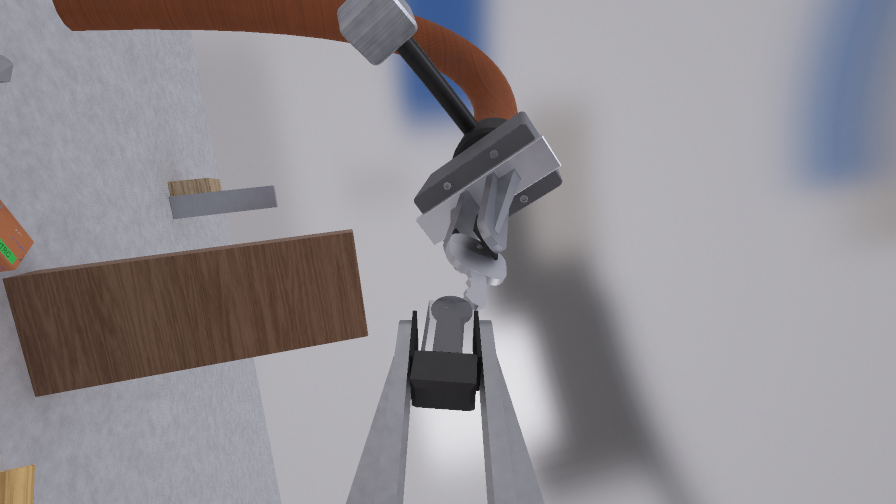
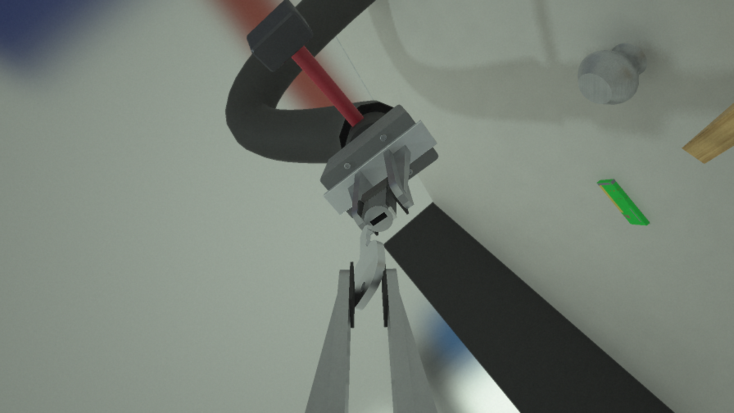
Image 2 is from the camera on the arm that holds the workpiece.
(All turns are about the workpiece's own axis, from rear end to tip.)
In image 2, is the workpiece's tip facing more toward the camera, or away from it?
Away
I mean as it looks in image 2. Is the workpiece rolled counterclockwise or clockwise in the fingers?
Clockwise
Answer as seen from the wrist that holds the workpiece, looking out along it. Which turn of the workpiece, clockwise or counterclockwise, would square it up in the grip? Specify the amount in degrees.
Counterclockwise, 27°
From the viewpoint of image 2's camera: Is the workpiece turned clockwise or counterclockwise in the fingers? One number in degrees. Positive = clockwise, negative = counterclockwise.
+27
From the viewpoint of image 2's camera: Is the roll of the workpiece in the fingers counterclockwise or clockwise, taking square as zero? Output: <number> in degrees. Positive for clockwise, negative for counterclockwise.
+27
